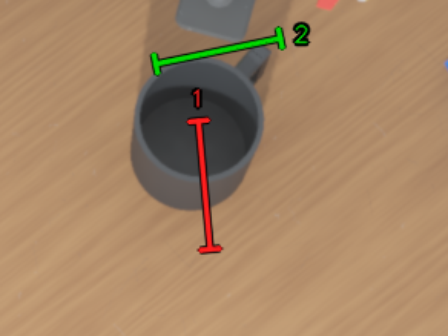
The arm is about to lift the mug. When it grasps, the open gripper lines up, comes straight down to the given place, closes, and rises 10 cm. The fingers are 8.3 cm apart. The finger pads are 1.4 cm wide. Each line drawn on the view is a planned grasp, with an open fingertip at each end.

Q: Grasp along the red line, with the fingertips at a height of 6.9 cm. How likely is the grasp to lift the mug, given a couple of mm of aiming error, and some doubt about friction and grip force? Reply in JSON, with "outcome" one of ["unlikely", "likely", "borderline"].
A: {"outcome": "likely"}
